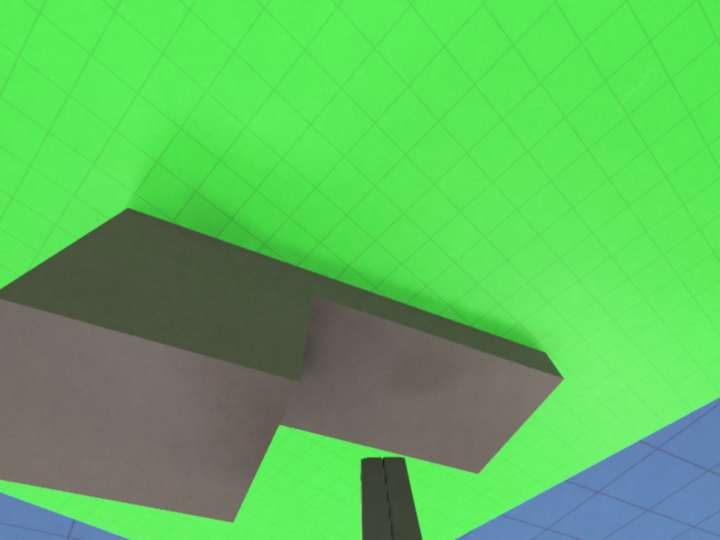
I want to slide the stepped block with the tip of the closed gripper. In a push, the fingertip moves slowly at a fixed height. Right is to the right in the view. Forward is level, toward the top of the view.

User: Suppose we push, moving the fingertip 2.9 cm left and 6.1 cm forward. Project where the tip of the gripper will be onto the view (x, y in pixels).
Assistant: [260, 298]

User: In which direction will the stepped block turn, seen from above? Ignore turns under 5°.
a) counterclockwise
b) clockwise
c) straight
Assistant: a
